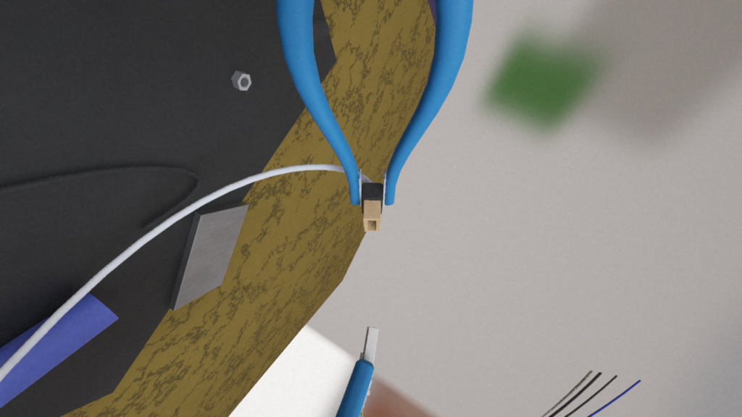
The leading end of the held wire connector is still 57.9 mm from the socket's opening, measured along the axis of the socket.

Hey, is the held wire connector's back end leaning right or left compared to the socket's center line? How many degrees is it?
Left, 10 degrees

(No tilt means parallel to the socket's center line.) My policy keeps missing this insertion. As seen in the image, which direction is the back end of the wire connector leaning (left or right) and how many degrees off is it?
Left, 10 degrees
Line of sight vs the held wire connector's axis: 90 degrees
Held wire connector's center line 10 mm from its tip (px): [369, 348]

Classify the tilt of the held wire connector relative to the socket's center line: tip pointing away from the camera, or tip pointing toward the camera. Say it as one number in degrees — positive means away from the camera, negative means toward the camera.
1
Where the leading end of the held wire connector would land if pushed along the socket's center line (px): [373, 223]
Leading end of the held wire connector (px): [372, 327]

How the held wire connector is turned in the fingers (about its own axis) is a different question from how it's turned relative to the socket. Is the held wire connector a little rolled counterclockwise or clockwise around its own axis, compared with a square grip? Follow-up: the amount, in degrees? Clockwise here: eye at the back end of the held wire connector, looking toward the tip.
Clockwise, 4 degrees

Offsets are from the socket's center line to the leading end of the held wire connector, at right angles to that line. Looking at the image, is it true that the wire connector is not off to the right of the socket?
No

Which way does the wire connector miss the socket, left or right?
right
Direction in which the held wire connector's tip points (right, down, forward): [0.18, -0.90, 0.40]

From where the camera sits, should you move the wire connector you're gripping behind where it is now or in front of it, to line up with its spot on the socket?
Behind

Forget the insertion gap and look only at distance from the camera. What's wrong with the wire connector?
Too close to the camera.
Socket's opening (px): [371, 225]
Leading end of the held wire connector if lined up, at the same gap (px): [370, 327]
